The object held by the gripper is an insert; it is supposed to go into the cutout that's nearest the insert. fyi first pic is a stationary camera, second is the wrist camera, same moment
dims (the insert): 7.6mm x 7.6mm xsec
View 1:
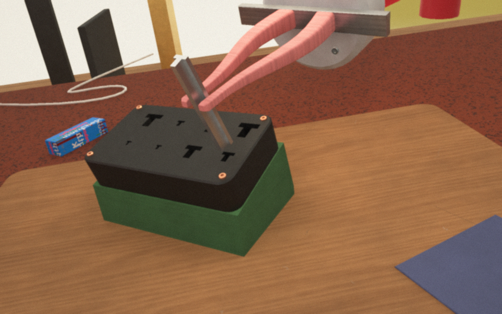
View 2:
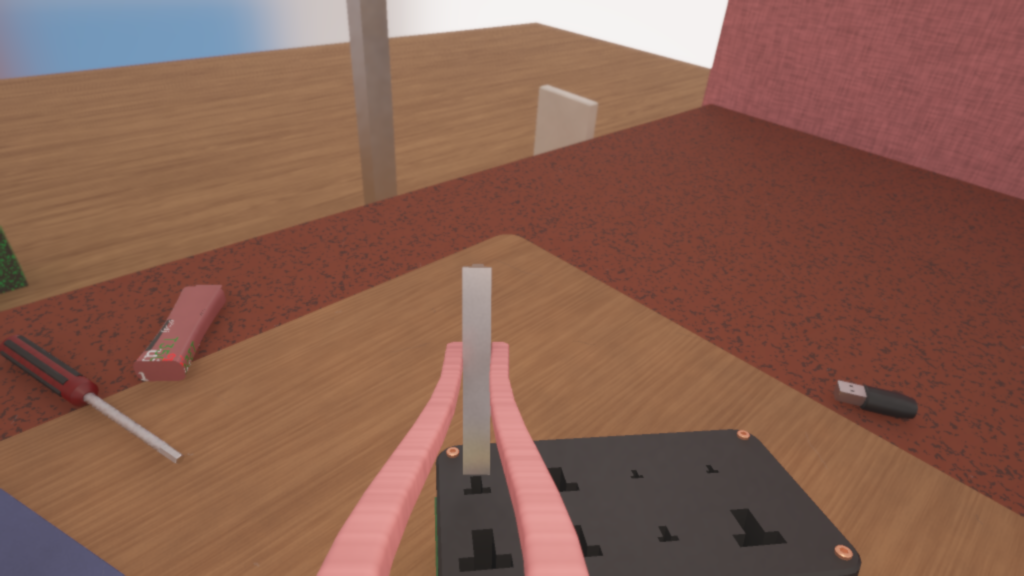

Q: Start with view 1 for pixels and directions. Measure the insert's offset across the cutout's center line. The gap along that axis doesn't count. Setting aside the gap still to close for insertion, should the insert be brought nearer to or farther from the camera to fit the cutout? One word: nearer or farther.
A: nearer

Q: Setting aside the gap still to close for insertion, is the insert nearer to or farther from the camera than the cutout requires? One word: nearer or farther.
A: farther

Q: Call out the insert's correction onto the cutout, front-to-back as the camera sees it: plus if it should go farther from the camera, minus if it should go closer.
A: -1.0 mm

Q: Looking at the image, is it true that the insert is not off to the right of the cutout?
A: No

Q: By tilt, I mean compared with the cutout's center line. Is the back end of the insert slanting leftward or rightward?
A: It slants leftward.

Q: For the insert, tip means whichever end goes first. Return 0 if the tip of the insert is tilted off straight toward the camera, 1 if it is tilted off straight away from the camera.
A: 1

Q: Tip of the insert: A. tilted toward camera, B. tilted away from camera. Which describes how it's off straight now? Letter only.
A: B

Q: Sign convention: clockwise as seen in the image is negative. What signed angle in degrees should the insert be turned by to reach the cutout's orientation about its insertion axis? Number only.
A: 7

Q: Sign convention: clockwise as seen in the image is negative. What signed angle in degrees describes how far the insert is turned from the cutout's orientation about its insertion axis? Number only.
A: -7
